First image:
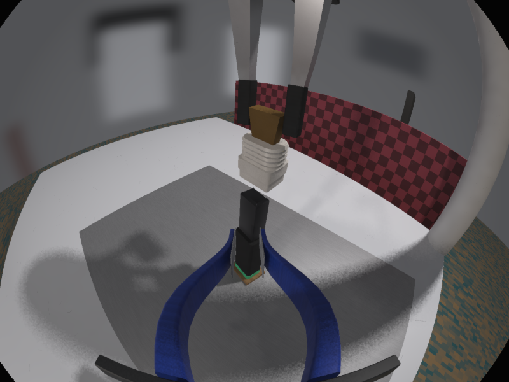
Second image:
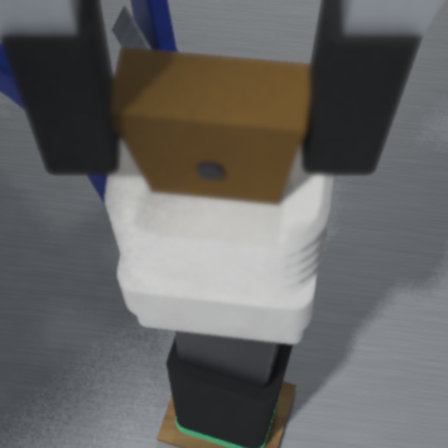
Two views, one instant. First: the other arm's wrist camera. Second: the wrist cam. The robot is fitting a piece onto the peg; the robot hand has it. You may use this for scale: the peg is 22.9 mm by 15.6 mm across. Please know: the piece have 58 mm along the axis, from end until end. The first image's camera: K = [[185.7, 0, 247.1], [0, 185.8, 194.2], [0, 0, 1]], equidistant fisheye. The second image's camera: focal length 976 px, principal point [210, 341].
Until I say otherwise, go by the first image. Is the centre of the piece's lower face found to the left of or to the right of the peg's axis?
right
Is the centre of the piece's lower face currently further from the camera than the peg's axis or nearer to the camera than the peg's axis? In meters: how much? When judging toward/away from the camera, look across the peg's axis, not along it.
0.0034 m further
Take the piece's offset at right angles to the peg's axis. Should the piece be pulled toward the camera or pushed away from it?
pulled
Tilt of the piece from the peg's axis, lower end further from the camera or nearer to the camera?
further
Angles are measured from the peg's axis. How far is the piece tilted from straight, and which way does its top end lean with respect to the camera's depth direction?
6.2 degrees, top end toward the camera
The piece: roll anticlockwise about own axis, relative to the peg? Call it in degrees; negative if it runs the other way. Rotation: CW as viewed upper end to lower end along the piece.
9.6
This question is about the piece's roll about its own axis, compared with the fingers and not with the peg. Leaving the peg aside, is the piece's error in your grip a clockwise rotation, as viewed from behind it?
Yes
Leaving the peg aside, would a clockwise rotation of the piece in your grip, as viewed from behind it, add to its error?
Yes
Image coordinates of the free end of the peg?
[254, 195]
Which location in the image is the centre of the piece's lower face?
[261, 178]
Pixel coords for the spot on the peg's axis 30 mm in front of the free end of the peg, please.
[257, 164]
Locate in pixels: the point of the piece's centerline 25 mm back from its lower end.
[264, 152]
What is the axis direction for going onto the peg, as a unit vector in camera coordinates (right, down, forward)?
[-0.05, 0.80, 0.60]
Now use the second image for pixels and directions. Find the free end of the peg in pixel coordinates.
[234, 283]
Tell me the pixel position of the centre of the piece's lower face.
[227, 278]
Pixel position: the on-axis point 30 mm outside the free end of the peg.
[238, 225]
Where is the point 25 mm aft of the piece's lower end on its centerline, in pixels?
[221, 212]
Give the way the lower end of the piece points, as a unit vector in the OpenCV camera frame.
[0.05, 0.37, 0.93]
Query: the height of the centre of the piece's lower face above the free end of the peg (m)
0.0160
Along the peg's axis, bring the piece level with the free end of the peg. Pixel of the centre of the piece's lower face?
[226, 305]
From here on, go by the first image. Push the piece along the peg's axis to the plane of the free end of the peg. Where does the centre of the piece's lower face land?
[259, 193]
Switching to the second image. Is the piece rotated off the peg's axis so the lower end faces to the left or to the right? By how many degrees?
3.1° right
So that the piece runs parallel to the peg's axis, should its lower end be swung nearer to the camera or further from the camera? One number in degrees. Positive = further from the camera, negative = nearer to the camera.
5.3
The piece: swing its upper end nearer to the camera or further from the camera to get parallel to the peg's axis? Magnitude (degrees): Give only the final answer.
5.3° nearer
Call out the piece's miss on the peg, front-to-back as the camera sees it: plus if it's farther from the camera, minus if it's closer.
-5.0 mm
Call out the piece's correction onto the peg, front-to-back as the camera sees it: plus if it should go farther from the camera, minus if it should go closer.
+5.0 mm
